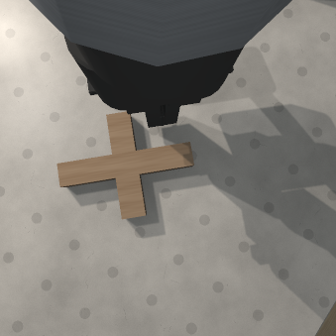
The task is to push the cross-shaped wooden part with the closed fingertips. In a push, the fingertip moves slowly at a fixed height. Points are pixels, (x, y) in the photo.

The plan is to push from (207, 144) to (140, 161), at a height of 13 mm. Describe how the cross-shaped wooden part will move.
It slides along with almost no turn.
